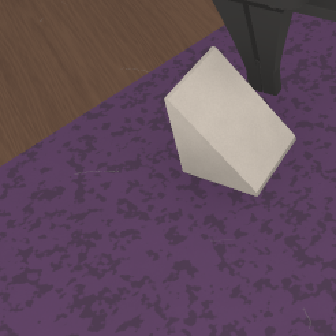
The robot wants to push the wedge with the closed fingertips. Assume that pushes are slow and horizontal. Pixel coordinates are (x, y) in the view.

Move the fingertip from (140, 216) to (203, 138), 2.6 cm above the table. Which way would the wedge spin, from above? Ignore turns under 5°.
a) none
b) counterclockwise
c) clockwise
a
